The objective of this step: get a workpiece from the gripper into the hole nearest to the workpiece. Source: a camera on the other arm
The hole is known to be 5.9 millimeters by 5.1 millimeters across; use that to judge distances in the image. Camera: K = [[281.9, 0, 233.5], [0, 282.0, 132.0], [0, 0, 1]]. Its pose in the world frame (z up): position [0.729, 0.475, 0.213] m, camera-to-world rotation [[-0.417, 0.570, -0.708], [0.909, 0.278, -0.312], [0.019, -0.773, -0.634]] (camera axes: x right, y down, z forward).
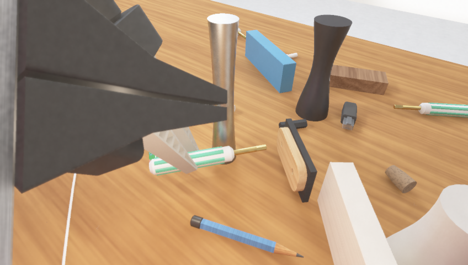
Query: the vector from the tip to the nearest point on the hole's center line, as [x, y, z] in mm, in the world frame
[-6.4, -4.0, -4.9]
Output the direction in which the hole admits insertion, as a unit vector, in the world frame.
[-0.54, 0.84, 0.00]
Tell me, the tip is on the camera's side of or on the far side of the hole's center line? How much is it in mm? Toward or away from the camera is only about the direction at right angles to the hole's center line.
Can't tell exactly from this view: somewhere between 19.0 mm to the camera's side and 3.0 mm to the camera's side. I'd look again from closer, or from another side.
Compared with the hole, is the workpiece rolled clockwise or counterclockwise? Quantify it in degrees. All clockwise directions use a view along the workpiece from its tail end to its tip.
Unclear from this view: somewhere between 55.0° clockwise and 29.0° counterclockwise. A closer look or another angle would help.
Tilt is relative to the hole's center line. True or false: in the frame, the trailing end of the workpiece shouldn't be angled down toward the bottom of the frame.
True
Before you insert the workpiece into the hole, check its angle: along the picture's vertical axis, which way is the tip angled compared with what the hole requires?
Up
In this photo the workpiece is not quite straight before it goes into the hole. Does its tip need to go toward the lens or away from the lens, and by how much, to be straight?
Toward the lens, 3.7°
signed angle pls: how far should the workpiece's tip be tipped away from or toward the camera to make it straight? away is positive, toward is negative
-3.7°
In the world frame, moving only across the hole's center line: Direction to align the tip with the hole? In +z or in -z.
-z
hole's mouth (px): (281, 144)
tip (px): (266, 147)
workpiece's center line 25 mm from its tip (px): (241, 151)
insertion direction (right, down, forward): [0.99, -0.07, 0.12]
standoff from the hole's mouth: 18.2 mm
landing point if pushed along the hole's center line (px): (284, 145)
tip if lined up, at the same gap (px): (263, 145)
